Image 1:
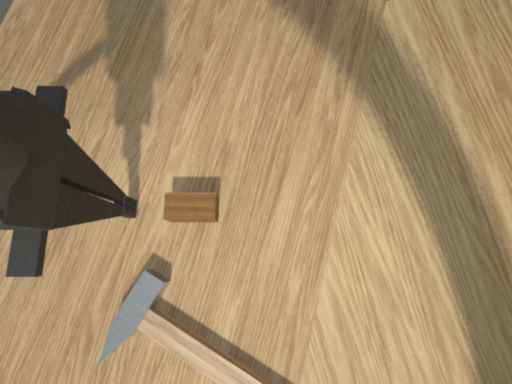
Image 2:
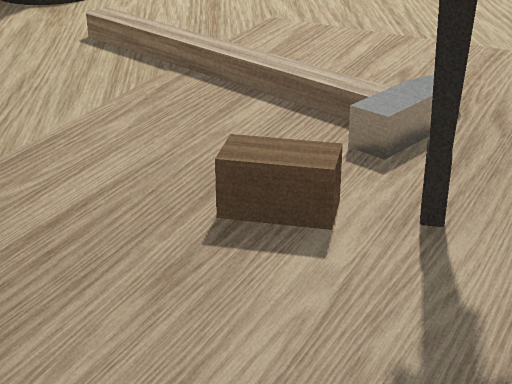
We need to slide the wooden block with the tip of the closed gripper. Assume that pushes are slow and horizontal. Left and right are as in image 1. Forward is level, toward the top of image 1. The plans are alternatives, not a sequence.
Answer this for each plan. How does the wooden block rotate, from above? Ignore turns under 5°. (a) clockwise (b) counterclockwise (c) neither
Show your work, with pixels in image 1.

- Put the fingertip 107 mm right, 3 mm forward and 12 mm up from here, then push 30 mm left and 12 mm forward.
Center of mass: (192, 207)
Path: (240, 204) to (209, 192)
Looking along the push, its line passes 20 mm right of the center of mass.
Pushing on the right turns it counterclockwise.
Answer: b

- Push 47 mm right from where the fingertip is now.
Center of mass: (192, 207)
Path: (132, 209) to (180, 209)
The line of the push goes through the center of mass.
That leaves almost no lever to turn it.
Answer: c

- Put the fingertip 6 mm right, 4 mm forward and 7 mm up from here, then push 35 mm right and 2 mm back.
Center of mass: (192, 207)
Path: (135, 204) to (172, 206)
The line of the push goes through the center of mass.
That leaves almost no lever to turn it.
Answer: c
